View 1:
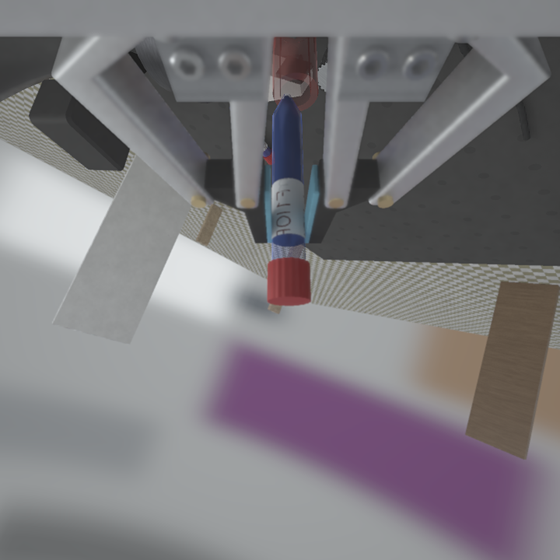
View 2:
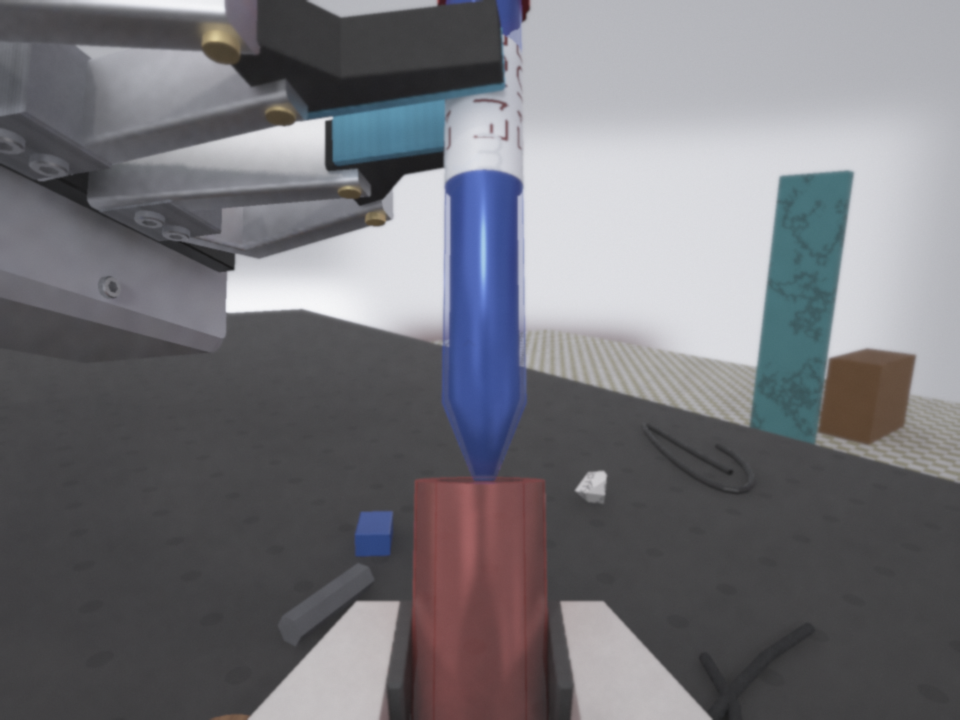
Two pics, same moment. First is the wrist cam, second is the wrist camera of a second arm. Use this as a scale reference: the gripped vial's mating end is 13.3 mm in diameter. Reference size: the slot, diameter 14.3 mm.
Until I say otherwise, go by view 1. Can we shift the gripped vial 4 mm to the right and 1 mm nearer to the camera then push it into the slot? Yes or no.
Yes. It's already straight, so go ahead.
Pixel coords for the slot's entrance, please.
[295, 93]
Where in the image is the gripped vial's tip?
[286, 96]
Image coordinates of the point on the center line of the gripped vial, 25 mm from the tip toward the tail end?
[287, 141]
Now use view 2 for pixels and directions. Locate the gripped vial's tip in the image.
[484, 480]
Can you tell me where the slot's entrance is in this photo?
[479, 480]
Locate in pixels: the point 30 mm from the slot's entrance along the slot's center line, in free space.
[479, 299]
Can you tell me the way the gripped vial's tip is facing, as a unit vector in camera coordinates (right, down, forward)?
[0.00, 0.99, -0.16]
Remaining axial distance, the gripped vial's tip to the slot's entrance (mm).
0 mm
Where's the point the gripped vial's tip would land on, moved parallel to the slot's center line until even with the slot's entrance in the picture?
[484, 481]
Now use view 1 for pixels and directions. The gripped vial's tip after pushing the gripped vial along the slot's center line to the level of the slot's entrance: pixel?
[286, 96]
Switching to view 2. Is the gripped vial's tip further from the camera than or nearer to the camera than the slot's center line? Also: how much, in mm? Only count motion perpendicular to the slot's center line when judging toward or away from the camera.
4 mm nearer
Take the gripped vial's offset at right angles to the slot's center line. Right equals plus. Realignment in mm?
-1 mm
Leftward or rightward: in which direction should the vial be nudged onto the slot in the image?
Leftward
